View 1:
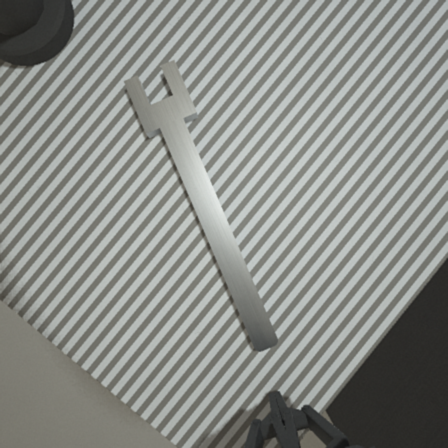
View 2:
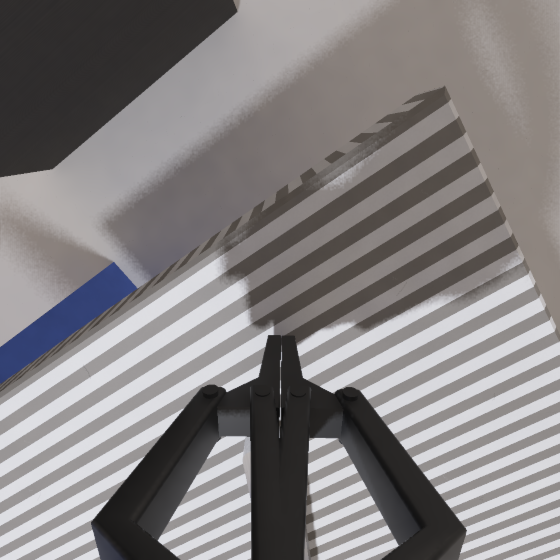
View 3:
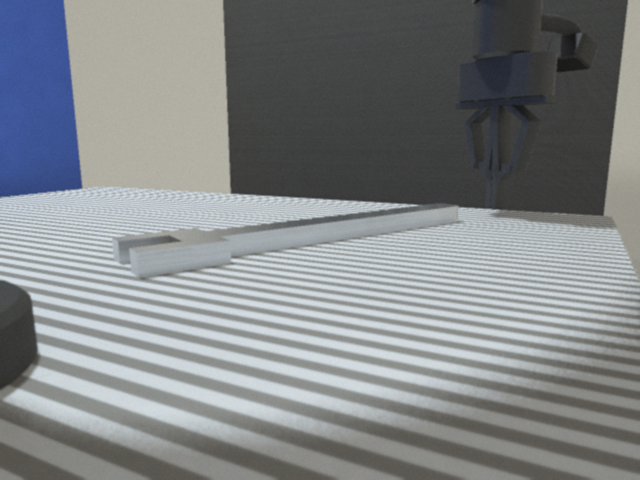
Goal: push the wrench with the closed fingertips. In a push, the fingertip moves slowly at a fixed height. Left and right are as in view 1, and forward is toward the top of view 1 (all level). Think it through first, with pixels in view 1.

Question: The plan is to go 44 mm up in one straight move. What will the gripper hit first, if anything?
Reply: Path of the gripper's tip: [275, 398] to [285, 430]
Height above the table: 7 mm to 51 mm
Nothing is in the way.
Answer: Nothing
